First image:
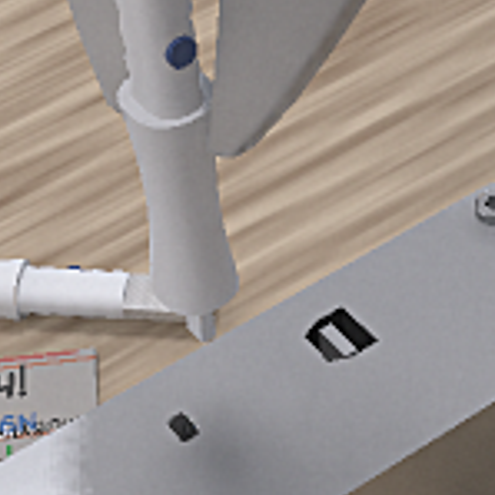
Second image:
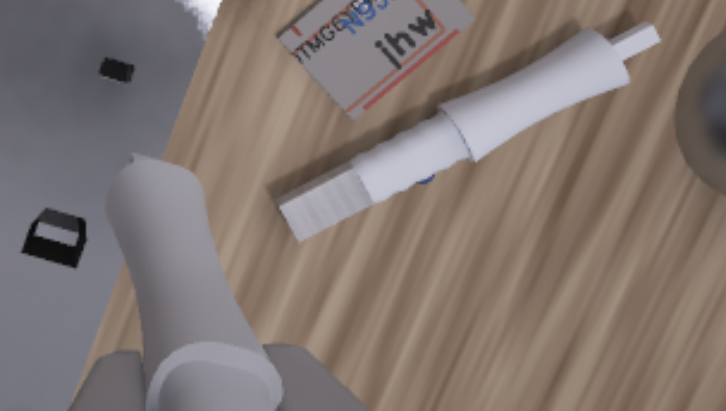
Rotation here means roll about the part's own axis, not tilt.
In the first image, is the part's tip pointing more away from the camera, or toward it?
away

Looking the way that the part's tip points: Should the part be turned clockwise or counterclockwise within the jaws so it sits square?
counterclockwise

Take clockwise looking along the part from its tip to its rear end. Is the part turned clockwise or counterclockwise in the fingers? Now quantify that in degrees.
counterclockwise, 19°
